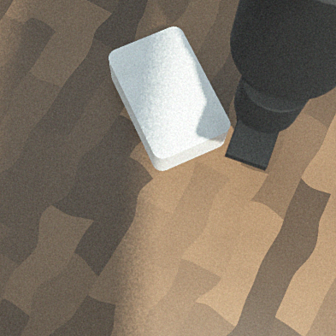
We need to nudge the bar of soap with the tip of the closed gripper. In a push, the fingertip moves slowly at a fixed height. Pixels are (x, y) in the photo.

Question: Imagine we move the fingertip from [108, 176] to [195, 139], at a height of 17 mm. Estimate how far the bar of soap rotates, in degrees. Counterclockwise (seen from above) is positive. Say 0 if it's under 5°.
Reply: 32
